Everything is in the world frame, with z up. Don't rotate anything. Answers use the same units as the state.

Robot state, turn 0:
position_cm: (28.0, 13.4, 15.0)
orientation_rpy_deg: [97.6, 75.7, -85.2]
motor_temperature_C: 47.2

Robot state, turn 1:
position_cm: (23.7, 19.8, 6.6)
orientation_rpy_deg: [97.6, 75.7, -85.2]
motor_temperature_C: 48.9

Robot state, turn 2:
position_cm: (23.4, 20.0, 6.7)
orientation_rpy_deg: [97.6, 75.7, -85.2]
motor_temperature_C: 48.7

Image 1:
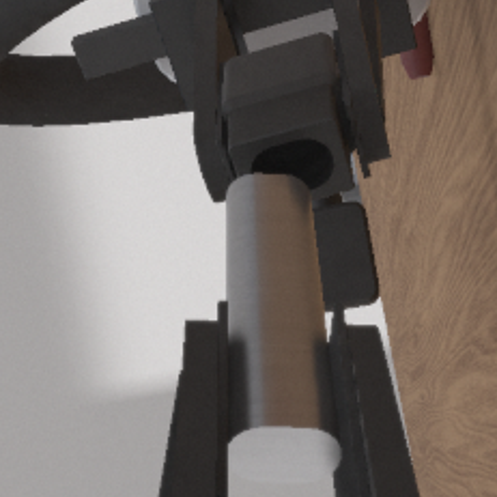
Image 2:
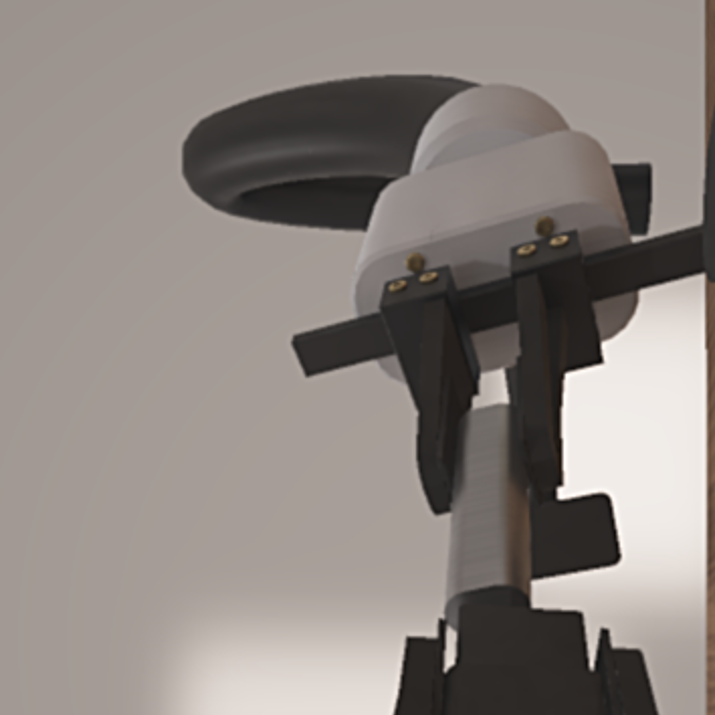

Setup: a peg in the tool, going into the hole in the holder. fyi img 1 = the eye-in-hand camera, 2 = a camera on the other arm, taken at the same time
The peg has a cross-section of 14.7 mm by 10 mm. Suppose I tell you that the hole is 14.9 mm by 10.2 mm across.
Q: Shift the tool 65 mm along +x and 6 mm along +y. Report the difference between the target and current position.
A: (6.5, 0.6, 0.0)
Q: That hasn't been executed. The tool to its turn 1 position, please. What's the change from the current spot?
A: (0.3, -0.2, -0.1)
